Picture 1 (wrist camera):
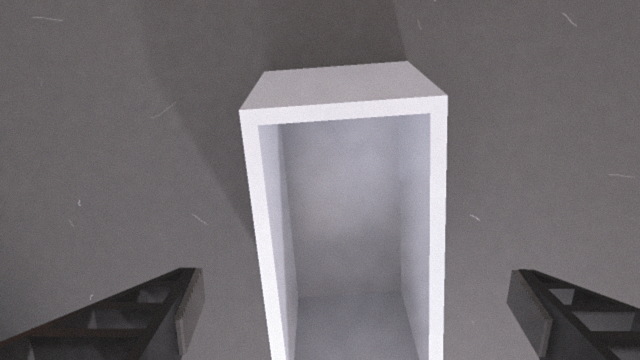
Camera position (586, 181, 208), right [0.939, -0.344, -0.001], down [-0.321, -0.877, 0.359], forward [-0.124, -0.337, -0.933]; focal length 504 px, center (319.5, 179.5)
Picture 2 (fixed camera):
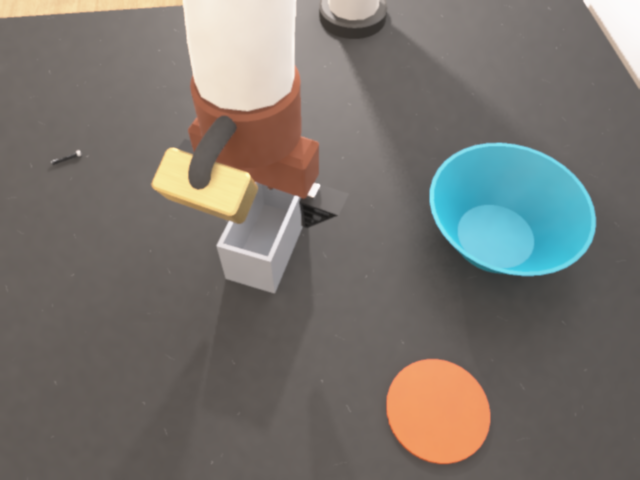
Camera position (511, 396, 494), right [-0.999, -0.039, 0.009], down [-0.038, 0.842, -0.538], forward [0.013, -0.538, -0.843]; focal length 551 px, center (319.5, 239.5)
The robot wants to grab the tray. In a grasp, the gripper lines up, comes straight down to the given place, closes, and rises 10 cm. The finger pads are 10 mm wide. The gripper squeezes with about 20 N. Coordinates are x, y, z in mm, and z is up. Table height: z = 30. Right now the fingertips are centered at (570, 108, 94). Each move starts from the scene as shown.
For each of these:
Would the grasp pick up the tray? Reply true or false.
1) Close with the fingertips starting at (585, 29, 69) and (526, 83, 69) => false
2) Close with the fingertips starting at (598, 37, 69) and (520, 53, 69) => false
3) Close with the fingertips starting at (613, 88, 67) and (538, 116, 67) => true
